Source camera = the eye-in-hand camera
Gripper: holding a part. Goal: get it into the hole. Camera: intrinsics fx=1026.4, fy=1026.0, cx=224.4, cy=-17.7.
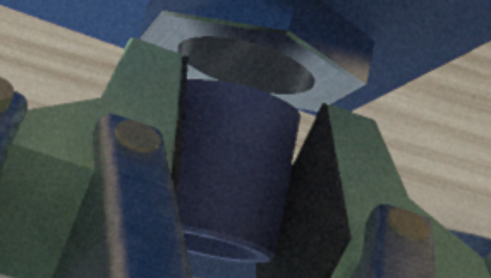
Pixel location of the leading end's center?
x=233, y=104

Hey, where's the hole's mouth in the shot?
x=245, y=66

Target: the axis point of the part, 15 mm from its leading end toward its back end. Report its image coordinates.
x=208, y=216

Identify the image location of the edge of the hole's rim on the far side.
x=239, y=87

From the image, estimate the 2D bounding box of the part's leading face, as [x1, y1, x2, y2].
[166, 79, 300, 126]

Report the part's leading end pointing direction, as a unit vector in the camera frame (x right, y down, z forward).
[0.21, -0.90, 0.38]

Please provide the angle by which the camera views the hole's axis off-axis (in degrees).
71.1°

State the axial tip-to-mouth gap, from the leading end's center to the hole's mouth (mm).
5.4 mm

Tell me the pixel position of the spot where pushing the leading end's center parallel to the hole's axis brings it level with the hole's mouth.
x=243, y=66

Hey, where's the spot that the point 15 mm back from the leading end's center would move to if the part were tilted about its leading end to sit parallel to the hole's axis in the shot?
x=203, y=214

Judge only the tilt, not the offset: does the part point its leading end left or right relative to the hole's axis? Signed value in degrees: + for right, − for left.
-2.8

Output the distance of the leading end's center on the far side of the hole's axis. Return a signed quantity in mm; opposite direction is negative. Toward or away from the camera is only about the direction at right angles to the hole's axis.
+0.1
